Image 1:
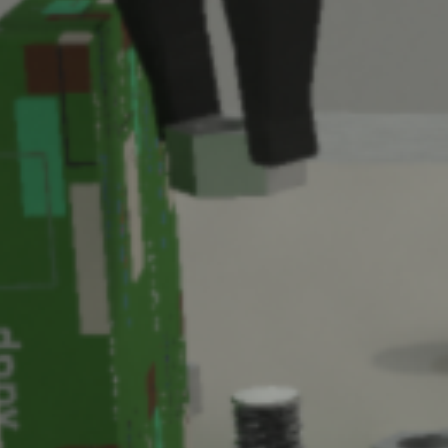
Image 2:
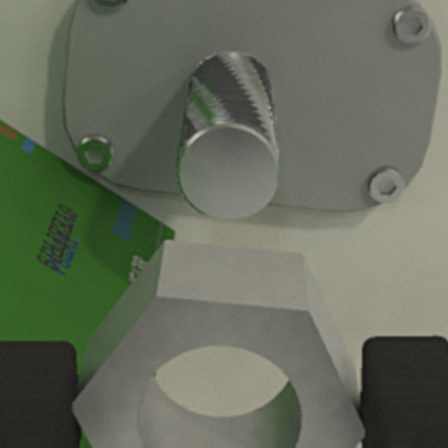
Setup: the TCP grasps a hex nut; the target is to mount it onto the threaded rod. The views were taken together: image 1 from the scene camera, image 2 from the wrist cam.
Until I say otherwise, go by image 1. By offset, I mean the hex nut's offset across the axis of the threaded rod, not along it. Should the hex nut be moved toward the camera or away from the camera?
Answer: away from the camera
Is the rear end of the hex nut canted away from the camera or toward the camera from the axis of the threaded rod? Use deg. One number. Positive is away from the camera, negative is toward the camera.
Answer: 0
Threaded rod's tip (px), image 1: (265, 394)
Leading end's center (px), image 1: (238, 186)
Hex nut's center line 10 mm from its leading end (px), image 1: (233, 125)
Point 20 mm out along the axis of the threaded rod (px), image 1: (258, 277)
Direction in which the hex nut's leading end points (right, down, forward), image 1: [0.02, 0.97, 0.26]
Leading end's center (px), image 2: (221, 351)
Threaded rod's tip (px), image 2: (228, 173)
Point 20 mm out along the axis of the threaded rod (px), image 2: (225, 246)
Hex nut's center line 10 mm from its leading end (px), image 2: (219, 418)
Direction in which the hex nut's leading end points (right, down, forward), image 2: [-0.01, -0.27, 0.96]
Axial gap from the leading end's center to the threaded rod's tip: 35 mm
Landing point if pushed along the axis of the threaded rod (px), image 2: (226, 195)
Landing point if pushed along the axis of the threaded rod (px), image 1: (251, 397)
